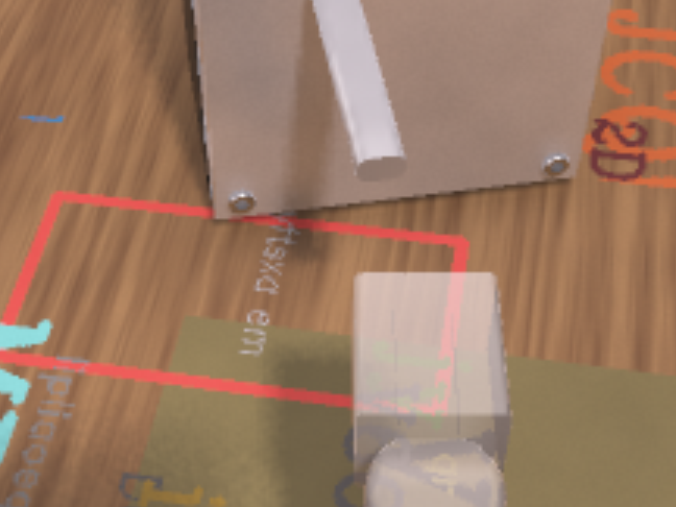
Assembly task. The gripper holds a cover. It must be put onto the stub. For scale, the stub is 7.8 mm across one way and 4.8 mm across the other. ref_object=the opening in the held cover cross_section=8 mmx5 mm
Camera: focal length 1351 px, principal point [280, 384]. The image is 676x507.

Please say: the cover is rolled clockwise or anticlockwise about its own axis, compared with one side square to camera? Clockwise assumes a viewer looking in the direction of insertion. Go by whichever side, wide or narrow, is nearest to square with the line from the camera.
Clockwise

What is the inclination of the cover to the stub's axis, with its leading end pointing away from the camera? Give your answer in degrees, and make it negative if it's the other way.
3

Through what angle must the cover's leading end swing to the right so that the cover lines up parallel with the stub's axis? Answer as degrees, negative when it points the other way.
-9

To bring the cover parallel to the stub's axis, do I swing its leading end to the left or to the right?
Left

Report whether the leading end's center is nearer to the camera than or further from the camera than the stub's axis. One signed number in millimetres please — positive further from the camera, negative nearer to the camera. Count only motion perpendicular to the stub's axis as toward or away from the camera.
-1.2

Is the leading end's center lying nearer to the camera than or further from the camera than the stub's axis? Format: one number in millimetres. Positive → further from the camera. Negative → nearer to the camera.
-1.2

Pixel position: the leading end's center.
[422, 311]

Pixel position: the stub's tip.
[381, 169]

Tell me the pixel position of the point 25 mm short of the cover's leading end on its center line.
[430, 462]

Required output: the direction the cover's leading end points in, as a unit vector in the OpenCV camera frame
[0.02, -0.79, 0.62]

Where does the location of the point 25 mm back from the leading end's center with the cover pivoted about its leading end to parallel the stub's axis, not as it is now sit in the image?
[463, 461]
